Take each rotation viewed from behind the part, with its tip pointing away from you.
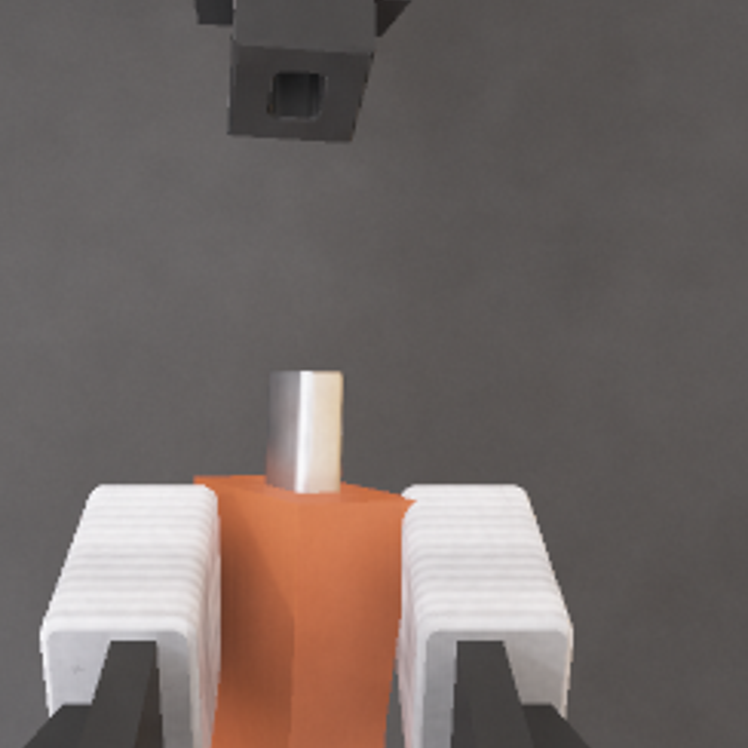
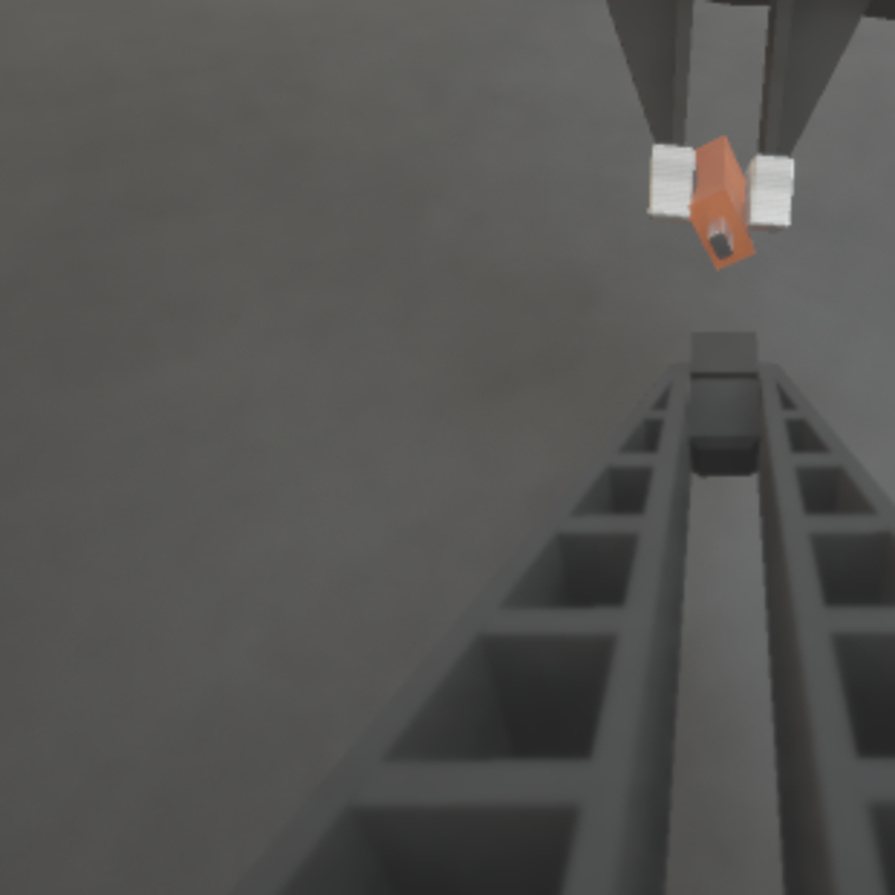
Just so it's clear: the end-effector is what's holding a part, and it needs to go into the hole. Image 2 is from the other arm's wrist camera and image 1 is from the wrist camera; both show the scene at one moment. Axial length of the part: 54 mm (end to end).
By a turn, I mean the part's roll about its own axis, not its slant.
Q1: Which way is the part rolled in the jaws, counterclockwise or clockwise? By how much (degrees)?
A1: 31 degrees clockwise
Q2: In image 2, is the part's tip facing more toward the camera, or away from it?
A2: toward
